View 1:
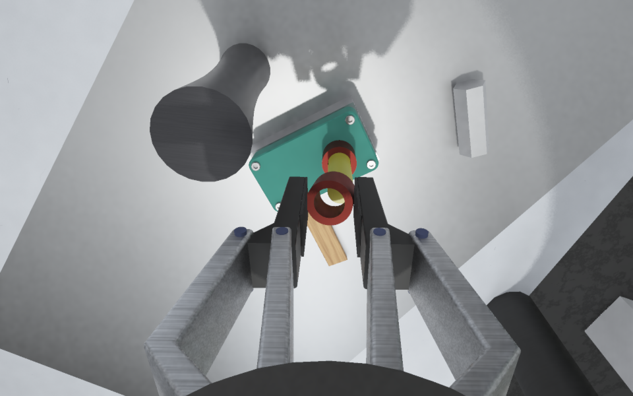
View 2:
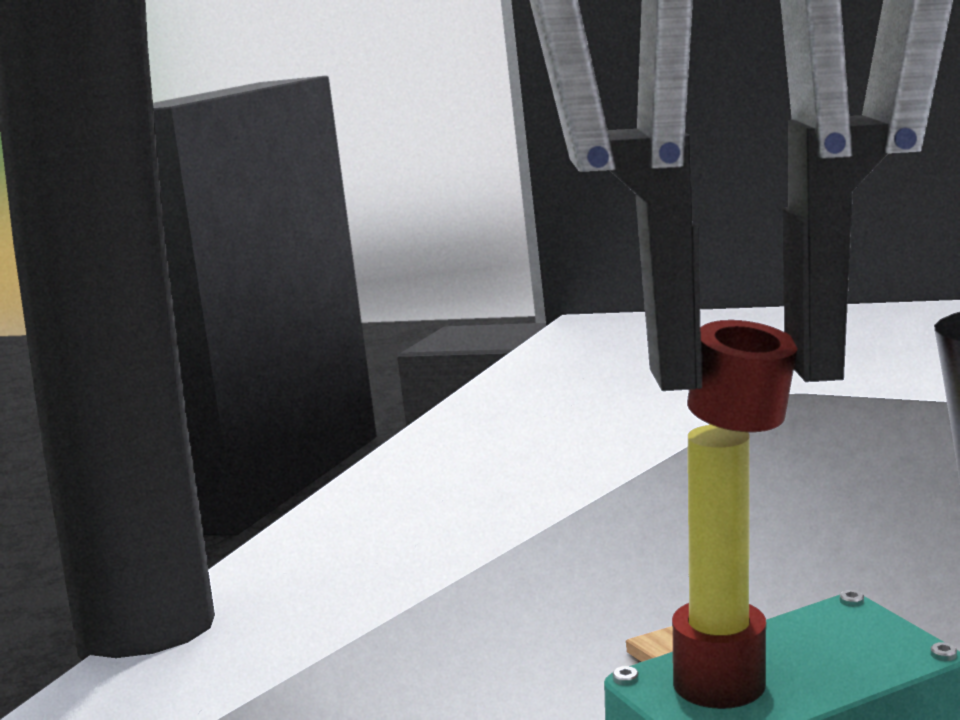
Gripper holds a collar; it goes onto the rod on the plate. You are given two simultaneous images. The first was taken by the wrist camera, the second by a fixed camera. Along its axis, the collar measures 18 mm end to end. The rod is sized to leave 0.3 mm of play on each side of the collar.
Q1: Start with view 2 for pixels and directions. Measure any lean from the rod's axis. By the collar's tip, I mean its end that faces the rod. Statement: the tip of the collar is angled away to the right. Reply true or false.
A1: false
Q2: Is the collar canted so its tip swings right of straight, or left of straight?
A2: Left
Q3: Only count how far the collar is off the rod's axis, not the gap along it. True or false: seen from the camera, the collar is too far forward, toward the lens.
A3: True
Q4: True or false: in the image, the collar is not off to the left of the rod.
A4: True
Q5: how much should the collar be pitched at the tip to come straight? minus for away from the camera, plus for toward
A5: +3°
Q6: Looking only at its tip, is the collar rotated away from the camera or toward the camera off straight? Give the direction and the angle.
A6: Away from the camera, 3°
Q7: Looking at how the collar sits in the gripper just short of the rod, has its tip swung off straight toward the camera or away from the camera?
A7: Its tip has swung 3° away from the camera.
